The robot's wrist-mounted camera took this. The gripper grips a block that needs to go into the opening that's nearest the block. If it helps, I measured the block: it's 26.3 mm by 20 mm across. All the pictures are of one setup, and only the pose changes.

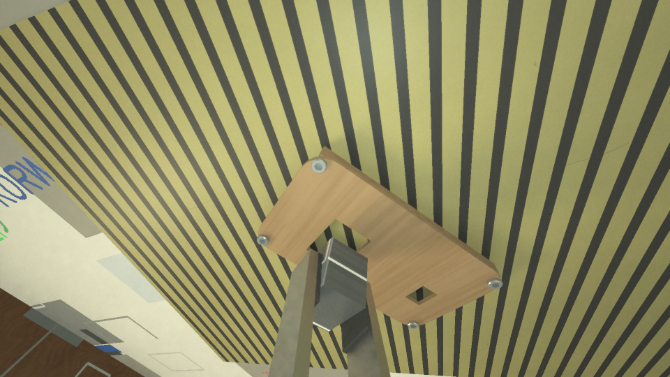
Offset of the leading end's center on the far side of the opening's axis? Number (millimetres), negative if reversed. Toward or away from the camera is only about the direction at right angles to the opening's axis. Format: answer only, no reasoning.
0.0

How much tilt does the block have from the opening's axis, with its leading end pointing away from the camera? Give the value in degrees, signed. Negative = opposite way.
0

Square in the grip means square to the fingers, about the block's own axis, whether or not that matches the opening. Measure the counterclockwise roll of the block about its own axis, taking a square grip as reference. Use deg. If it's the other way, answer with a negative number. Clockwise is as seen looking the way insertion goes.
0
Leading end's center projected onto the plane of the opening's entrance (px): [337, 245]
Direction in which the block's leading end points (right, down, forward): [0.14, -0.54, 0.83]

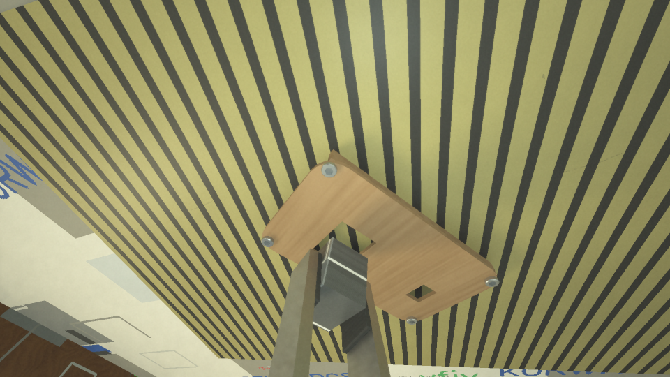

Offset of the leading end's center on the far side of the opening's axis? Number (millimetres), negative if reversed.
-2.0

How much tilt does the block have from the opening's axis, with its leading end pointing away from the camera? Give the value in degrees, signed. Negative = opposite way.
1

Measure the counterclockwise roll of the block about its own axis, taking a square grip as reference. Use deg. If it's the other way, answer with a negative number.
0
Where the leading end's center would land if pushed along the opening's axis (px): [336, 243]
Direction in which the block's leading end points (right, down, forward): [0.14, -0.54, 0.83]

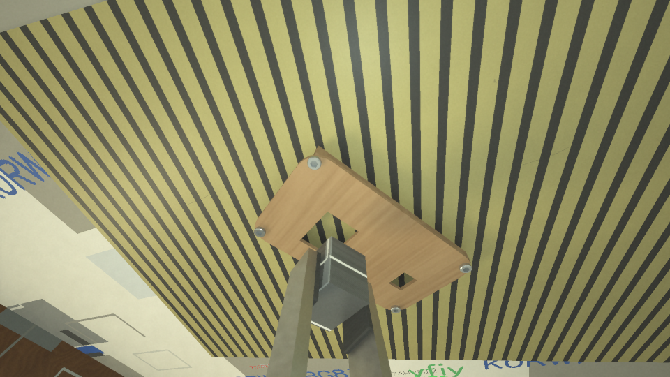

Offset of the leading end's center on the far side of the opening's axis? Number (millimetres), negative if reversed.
-5.7

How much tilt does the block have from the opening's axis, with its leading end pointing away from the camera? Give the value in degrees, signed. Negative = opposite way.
1

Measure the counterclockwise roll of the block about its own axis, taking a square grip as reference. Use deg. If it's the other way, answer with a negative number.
-3
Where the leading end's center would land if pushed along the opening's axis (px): [335, 229]
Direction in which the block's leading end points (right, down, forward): [0.03, -0.52, 0.85]

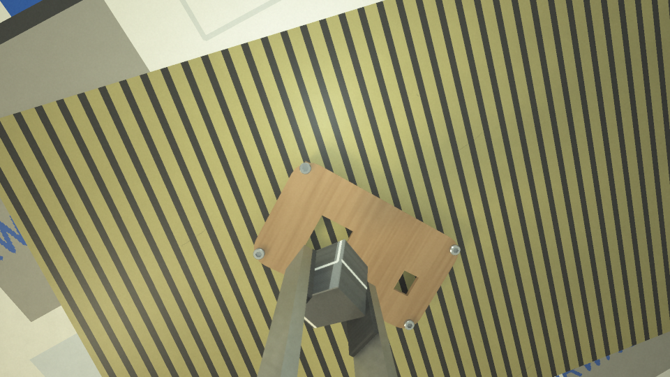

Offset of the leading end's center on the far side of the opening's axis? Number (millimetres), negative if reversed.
-2.0

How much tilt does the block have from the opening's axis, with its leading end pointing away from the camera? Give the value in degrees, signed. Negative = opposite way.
-23

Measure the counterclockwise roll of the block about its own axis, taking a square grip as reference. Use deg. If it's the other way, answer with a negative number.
-21
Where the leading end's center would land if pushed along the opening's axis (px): [329, 239]
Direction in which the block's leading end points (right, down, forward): [0.14, -0.54, 0.83]

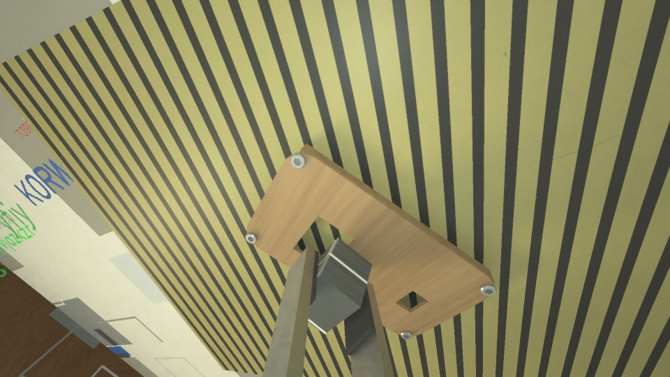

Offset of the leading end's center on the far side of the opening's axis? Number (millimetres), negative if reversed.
0.8

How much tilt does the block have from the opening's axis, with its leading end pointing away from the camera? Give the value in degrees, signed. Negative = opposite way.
3

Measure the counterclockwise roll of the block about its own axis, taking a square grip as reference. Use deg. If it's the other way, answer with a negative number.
2
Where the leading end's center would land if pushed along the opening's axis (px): [343, 252]
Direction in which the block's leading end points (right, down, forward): [0.31, -0.39, 0.87]

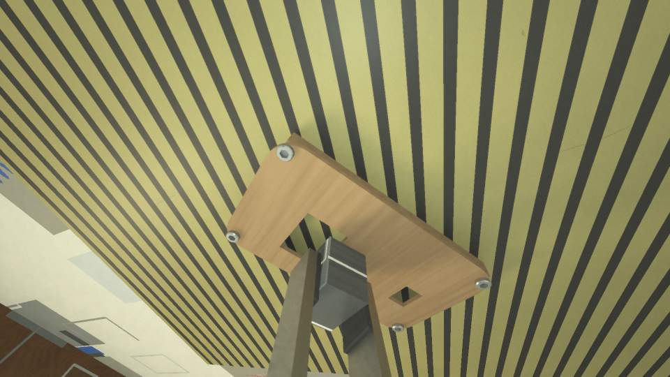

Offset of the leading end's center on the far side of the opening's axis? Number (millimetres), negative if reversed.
6.5

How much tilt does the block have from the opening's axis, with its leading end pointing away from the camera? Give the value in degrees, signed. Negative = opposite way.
2

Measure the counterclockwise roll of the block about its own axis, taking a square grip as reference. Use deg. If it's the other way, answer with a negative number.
0
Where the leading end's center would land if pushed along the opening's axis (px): [333, 257]
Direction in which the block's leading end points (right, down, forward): [0.06, -0.53, 0.85]

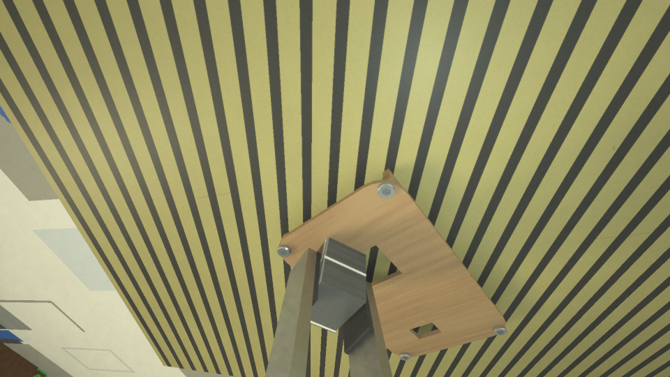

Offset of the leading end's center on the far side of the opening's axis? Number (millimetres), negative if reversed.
-4.2

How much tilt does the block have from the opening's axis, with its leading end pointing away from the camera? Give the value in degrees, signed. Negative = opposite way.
0

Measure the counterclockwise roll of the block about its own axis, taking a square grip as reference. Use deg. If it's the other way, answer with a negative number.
7
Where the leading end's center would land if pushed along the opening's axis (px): [333, 262]
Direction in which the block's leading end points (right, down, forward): [0.10, -0.51, 0.86]
